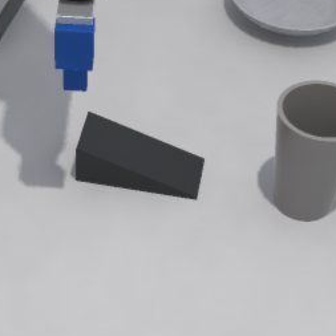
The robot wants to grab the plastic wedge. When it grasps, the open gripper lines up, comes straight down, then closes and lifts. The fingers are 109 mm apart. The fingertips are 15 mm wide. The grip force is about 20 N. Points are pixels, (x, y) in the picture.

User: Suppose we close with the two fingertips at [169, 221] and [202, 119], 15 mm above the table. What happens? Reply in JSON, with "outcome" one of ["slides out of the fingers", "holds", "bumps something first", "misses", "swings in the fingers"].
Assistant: {"outcome": "misses"}
